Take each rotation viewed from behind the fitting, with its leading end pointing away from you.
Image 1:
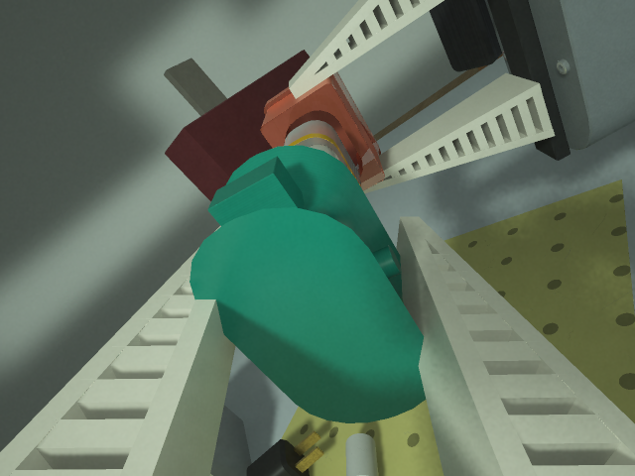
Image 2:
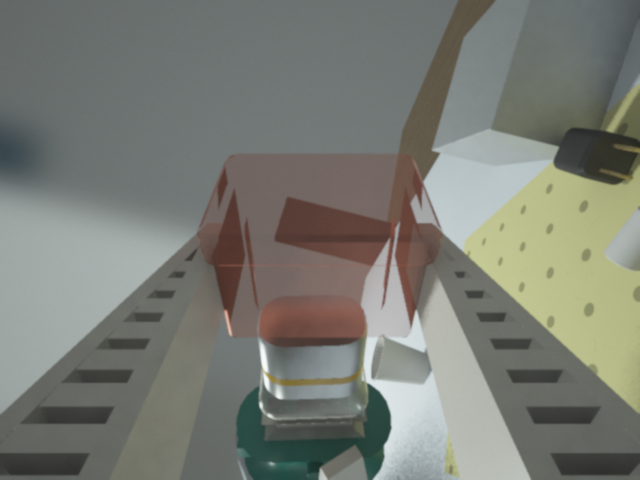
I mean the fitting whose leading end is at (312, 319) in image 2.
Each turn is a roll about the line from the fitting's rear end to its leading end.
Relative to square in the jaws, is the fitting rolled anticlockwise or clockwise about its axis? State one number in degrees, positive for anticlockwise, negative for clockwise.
28.9
